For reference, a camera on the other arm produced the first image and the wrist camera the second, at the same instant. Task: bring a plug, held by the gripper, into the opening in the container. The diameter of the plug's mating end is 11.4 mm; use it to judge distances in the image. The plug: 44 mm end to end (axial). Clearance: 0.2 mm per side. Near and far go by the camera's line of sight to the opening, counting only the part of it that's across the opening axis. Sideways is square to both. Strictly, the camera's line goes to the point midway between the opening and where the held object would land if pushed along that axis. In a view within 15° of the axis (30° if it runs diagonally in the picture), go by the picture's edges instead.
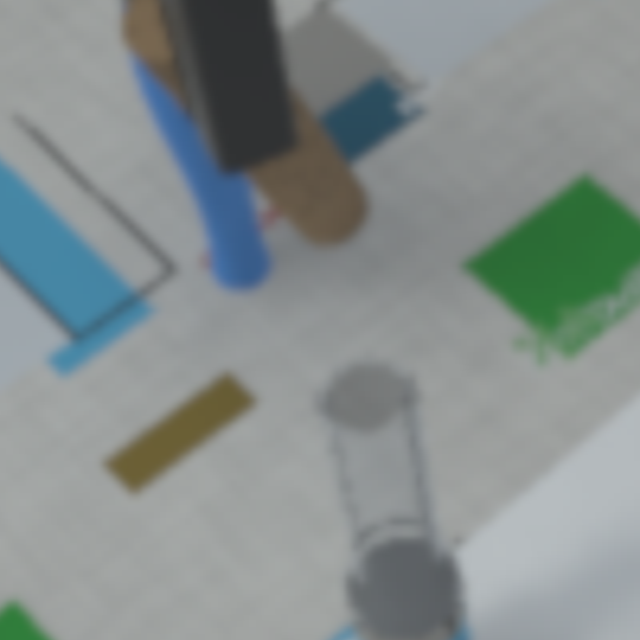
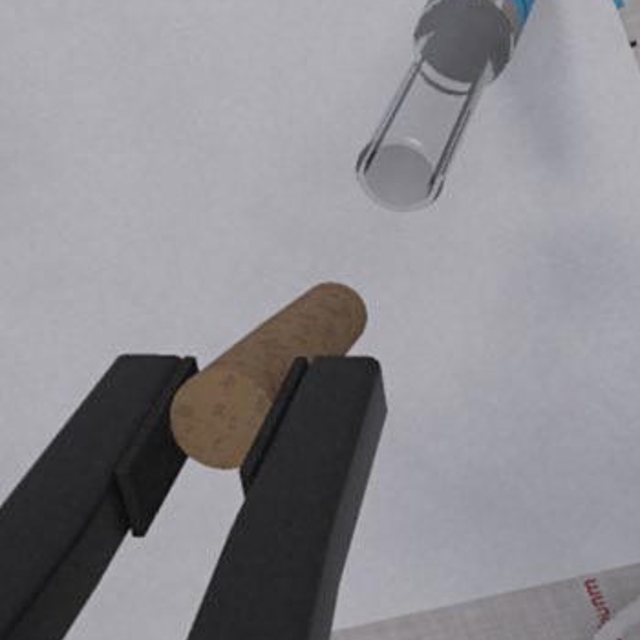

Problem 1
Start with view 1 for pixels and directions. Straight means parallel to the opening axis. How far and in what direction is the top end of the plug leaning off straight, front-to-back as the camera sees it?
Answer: 5° toward the camera
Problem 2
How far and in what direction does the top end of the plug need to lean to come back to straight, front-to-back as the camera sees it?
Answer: 5° away from the camera
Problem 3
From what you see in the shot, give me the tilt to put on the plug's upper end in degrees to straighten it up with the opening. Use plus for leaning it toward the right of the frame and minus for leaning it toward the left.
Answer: 18°
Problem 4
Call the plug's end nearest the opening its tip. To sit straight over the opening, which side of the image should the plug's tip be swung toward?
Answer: Left
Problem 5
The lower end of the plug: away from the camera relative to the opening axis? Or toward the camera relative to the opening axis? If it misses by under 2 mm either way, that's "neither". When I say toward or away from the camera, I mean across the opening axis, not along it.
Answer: neither
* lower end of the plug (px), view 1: [333, 212]
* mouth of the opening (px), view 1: [367, 397]
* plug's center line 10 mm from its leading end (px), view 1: [300, 172]
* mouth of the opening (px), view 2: [399, 175]
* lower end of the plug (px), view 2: [332, 315]
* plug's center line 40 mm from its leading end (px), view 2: [234, 408]
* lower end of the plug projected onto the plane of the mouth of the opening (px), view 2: [399, 176]
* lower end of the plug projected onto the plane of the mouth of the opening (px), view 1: [368, 396]
